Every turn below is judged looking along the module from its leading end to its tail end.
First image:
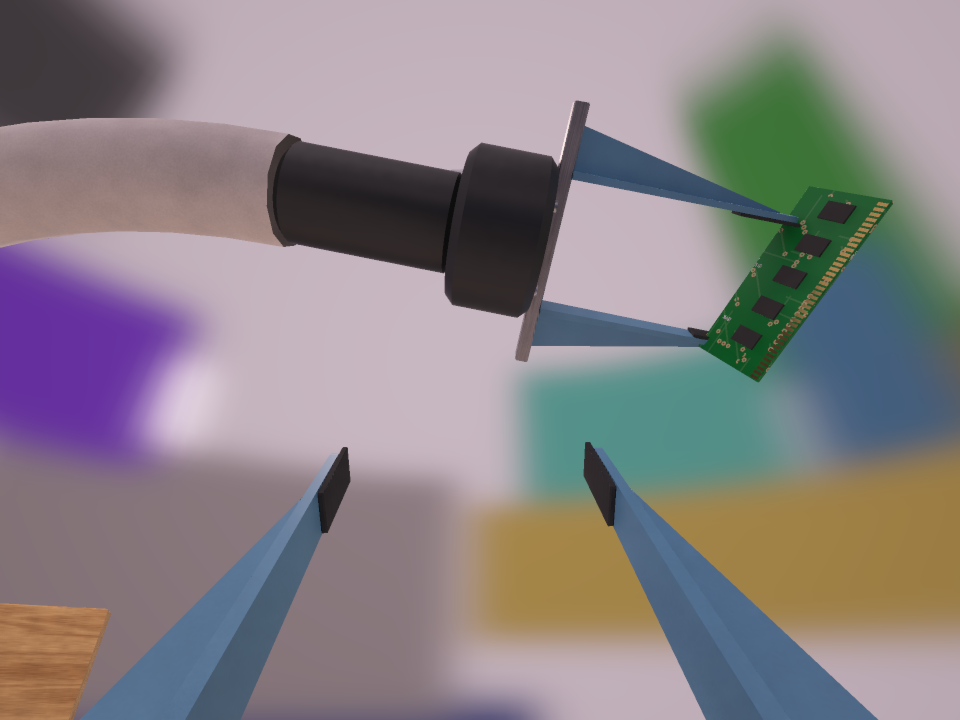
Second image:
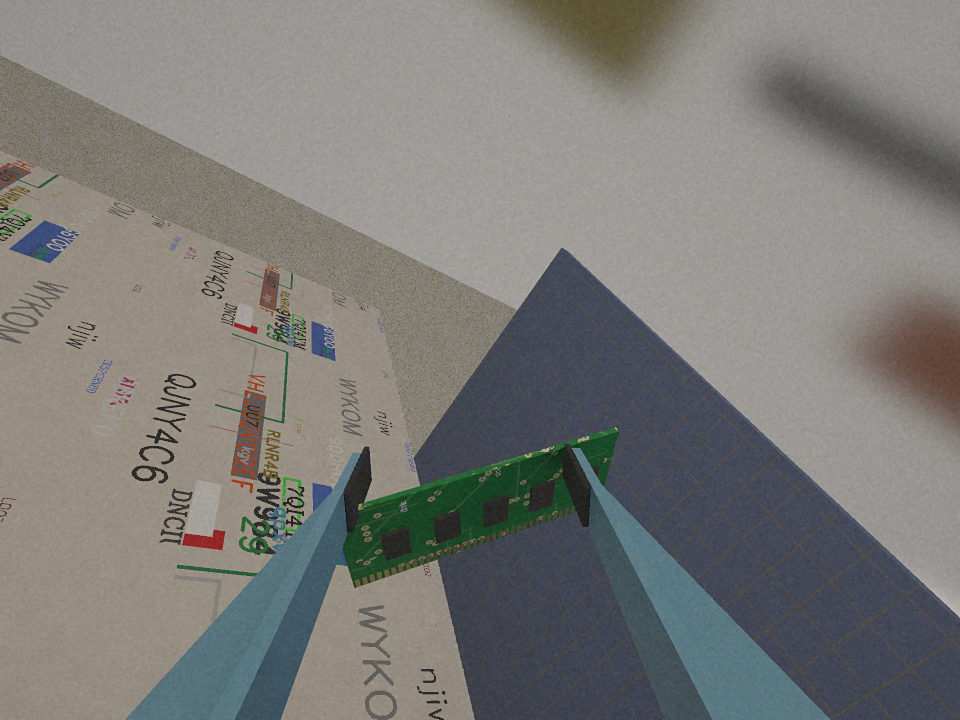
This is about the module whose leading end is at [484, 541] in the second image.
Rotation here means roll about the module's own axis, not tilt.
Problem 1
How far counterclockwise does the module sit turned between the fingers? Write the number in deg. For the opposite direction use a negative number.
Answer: -19.0
